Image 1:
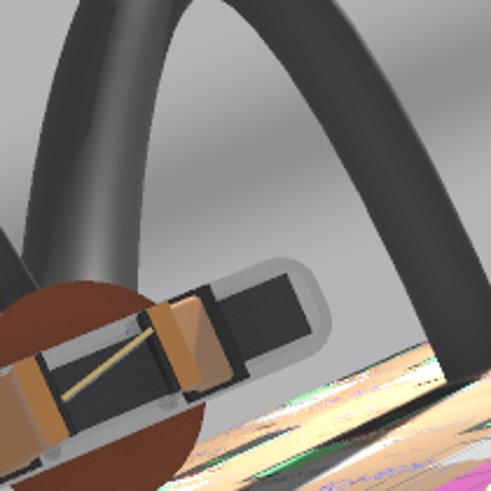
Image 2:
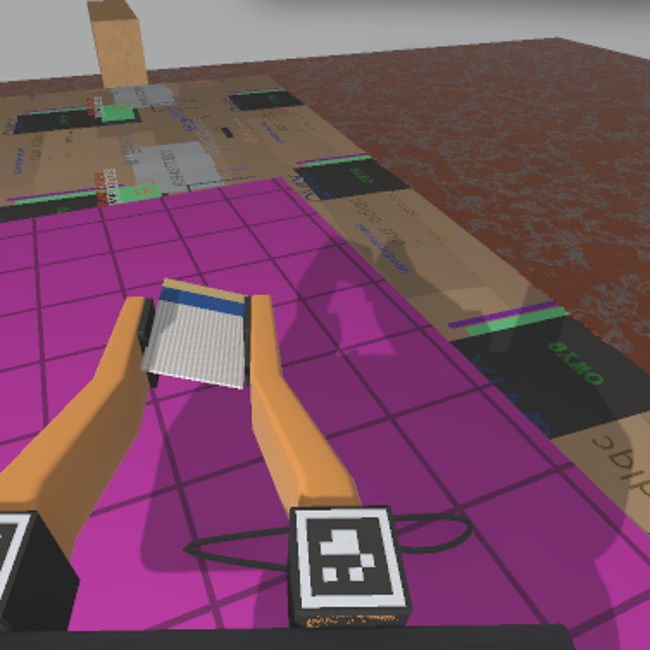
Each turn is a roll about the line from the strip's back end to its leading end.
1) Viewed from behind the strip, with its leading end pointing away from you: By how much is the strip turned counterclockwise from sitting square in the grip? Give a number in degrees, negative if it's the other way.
-15
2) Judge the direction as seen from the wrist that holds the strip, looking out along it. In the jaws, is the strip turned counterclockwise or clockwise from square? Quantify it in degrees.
15 degrees clockwise
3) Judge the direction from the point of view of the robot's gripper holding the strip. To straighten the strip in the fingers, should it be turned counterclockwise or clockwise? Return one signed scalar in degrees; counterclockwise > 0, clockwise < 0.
15
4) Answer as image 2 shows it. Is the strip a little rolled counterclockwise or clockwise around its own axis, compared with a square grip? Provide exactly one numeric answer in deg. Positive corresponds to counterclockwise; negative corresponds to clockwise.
-15
